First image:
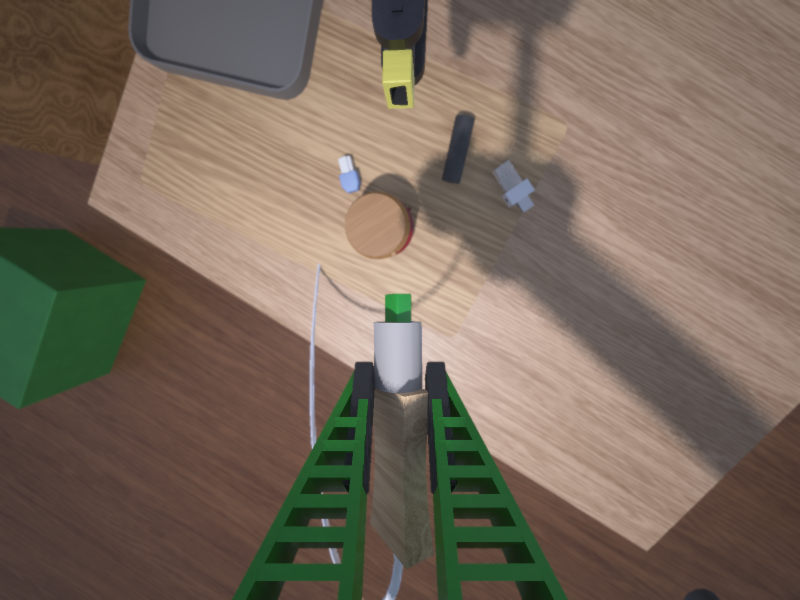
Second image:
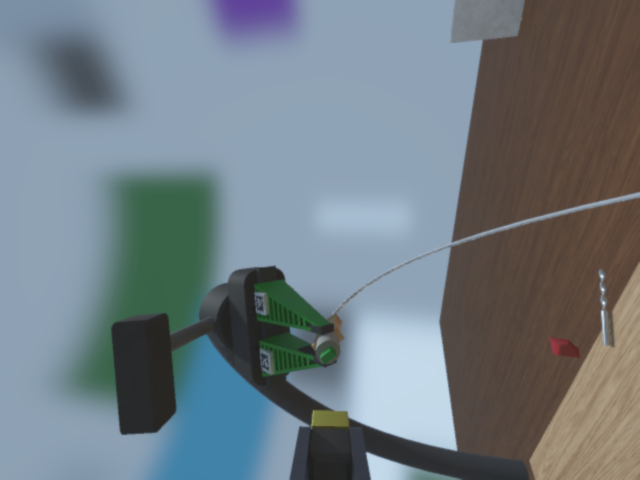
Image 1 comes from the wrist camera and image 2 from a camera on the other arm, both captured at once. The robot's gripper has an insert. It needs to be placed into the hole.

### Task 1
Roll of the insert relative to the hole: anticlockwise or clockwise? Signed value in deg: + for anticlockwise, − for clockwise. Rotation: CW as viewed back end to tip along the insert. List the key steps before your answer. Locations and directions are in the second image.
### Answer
Across its tip, its midline runs from (321, 361) to (333, 353)
Matched to the hole, that would run from (320, 357) to (335, 357)
So it's rolled about 37° clockwise
So: -37
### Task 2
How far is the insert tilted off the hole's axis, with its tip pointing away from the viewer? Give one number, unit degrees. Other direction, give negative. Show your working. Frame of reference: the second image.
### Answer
Tip at (327, 357)
30 mm back along its center line: (328, 341)
If it were straight, that would be at (328, 339)
The difference has a component of 1.6 px away from the viewer
At about 1.45 px/mm, that's 1.6 / 1.45 = 1.1 mm
Its back end leans asin(1.1 / 30) = 2° that way, so its tip points toward the viewer
So: -2
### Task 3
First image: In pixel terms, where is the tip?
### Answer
(397, 294)
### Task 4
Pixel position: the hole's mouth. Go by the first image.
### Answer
(398, 96)
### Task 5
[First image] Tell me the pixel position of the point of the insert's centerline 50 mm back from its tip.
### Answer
(398, 460)
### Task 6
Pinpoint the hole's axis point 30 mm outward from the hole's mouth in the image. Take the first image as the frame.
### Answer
(396, 190)
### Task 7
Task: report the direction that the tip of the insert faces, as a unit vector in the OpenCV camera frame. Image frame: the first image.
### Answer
[-0.01, -1.00, 0.03]
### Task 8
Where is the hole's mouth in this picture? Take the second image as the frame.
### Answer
(330, 421)
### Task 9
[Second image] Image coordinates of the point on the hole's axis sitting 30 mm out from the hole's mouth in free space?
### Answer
(330, 382)
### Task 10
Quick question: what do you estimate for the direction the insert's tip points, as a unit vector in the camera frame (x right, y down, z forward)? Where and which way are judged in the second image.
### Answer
[-0.03, -0.02, -1.00]
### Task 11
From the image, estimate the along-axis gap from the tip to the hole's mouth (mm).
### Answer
62.3 mm
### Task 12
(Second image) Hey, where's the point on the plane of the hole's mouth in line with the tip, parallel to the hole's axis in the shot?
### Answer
(326, 424)
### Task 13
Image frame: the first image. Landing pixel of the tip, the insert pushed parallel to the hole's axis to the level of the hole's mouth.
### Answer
(401, 92)
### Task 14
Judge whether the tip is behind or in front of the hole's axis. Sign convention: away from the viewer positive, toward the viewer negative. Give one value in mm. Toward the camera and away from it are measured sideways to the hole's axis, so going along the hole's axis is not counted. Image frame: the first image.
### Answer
-1.7
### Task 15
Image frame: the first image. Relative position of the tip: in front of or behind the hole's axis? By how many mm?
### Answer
In front, 1.7 mm
